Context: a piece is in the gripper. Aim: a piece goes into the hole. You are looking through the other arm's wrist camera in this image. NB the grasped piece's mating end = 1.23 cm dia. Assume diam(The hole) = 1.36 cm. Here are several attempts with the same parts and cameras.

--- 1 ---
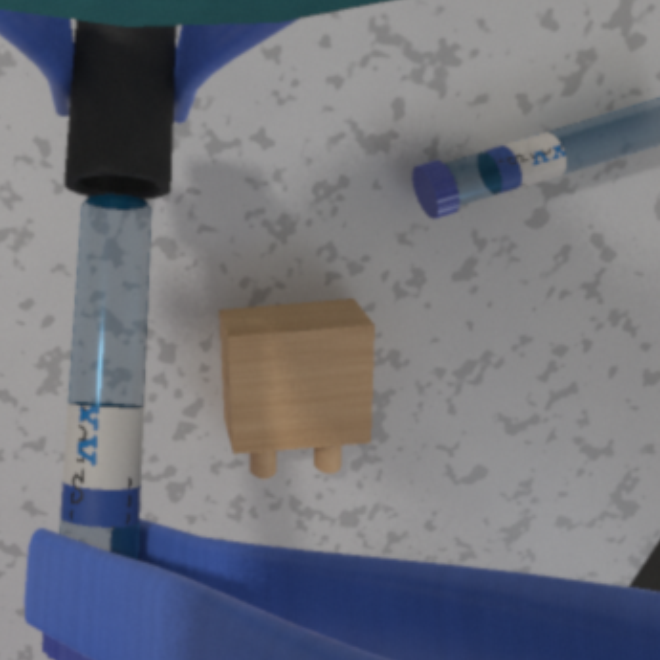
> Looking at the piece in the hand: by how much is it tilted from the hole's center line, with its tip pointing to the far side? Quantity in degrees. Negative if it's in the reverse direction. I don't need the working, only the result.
0

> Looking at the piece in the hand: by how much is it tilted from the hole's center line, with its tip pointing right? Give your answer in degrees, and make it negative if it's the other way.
0

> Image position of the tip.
[116, 202]

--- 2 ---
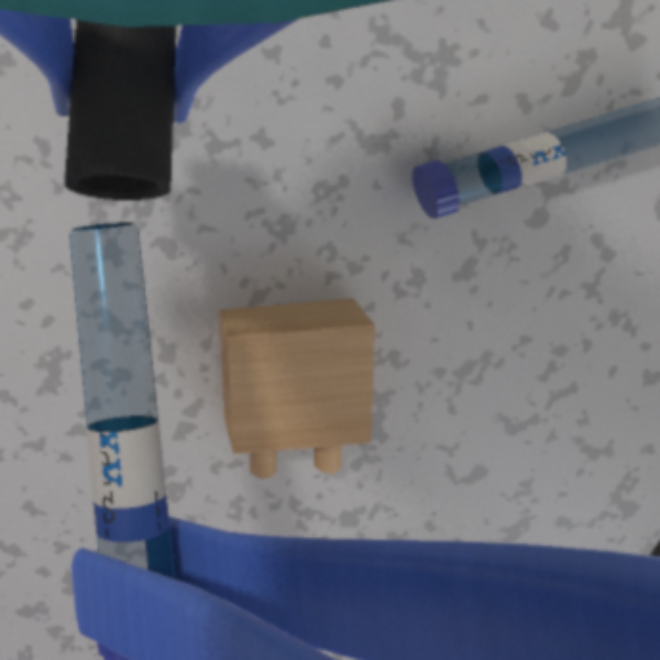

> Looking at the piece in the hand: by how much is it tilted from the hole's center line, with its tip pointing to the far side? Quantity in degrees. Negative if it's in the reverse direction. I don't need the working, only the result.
-7

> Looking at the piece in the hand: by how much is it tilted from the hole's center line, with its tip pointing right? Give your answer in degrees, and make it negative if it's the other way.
-9

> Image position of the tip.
[103, 226]

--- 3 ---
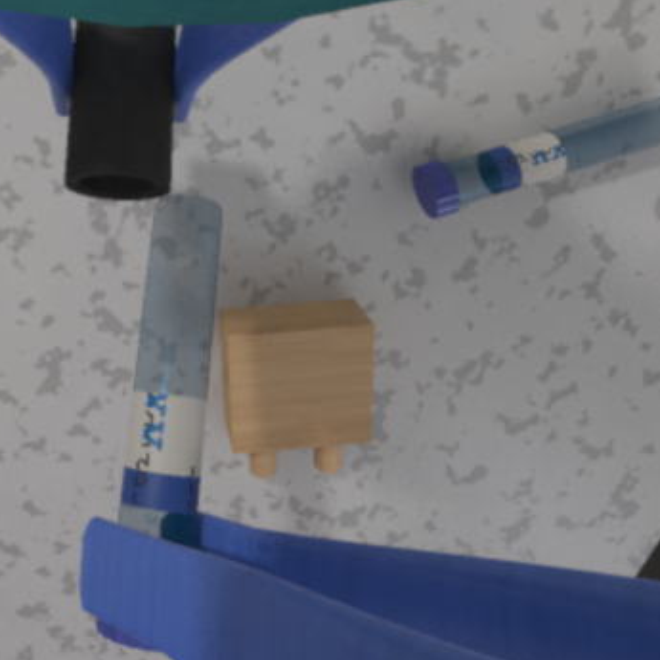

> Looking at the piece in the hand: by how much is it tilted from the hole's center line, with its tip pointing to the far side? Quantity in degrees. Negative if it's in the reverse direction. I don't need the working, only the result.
4

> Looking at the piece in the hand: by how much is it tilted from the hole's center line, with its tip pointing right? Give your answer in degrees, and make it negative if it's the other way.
4

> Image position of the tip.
[189, 204]

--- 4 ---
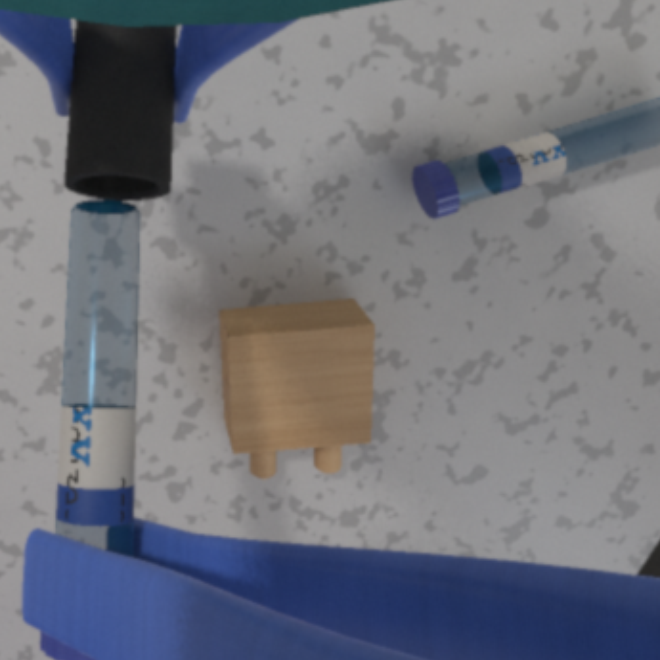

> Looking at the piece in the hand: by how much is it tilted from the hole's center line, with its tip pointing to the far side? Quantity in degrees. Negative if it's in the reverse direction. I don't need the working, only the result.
0

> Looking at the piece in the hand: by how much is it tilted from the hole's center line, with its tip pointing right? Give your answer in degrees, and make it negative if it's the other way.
-1

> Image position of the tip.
[105, 207]

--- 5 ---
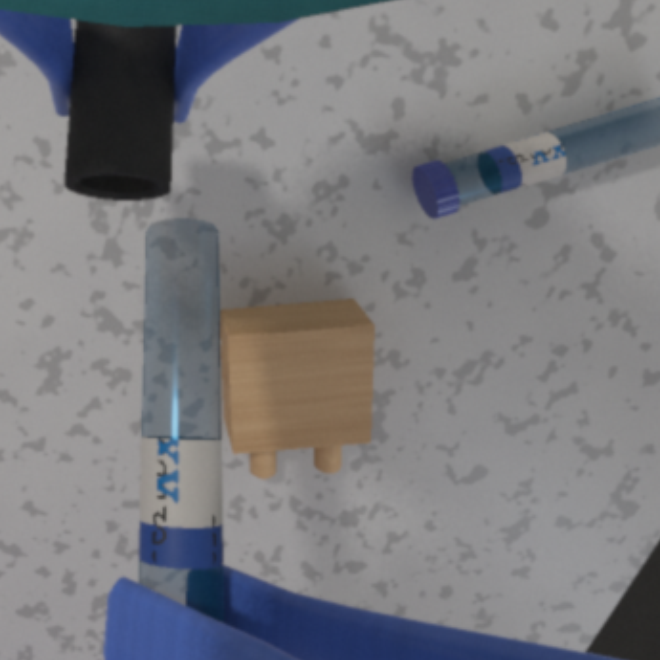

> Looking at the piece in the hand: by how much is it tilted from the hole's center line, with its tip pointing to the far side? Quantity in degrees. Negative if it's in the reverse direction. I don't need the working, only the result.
4

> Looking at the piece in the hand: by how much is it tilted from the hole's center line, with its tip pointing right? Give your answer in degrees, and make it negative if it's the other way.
-1

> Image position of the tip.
[182, 227]

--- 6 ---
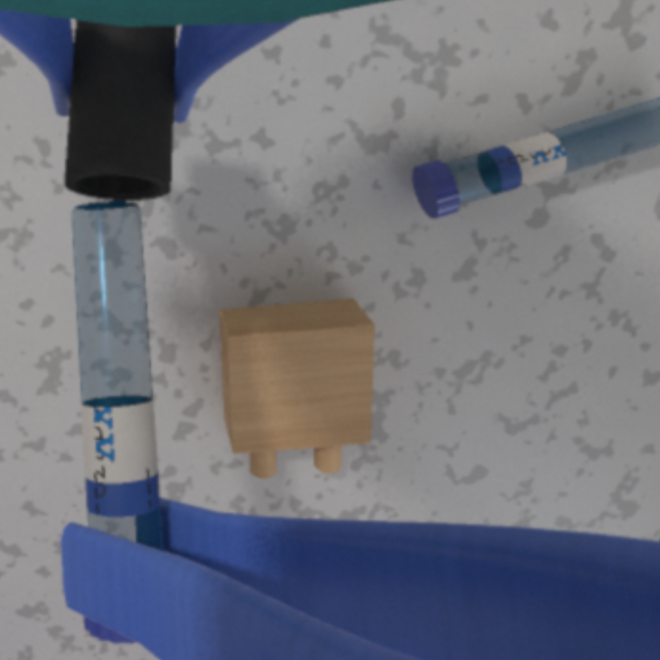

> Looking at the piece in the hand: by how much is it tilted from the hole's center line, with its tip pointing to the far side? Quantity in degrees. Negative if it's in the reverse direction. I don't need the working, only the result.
-6

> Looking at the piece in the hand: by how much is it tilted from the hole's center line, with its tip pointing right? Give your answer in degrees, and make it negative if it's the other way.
-7

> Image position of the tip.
[105, 205]

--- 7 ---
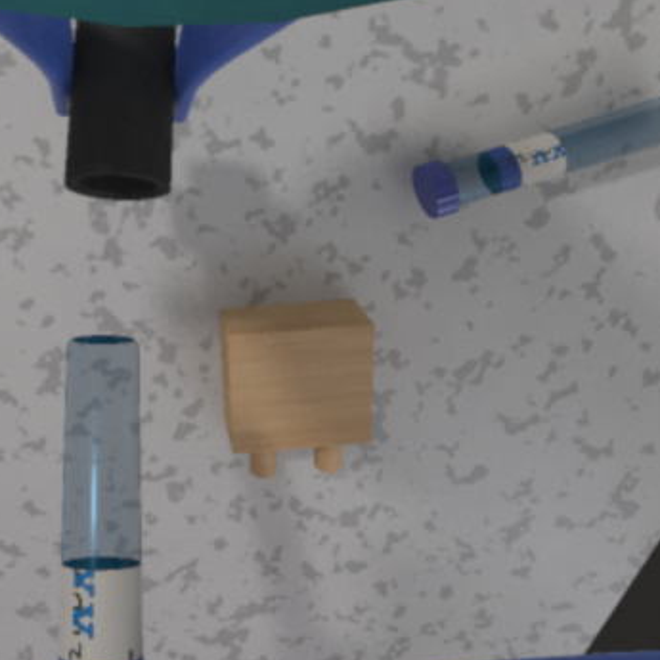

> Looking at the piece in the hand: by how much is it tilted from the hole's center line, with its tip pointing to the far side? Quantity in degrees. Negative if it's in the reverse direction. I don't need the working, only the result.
6

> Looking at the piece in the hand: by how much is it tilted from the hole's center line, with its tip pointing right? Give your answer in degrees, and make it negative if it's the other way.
-3

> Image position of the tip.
[102, 339]
